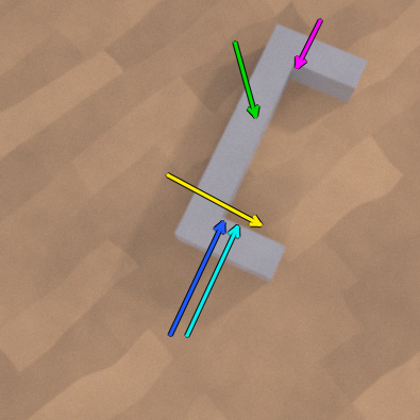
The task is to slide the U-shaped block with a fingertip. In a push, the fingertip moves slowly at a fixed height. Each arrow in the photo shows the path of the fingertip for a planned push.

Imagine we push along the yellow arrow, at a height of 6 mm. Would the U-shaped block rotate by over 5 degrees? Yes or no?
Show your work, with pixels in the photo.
The push goes from (167, 175) to (260, 224).
In the photo, it goes mostly right.
The center of mass is at (259, 143).
The push's line passes below the center of mass.
Pushing right, below the center of mass, turns it counterclockwise.
Answer: Yes
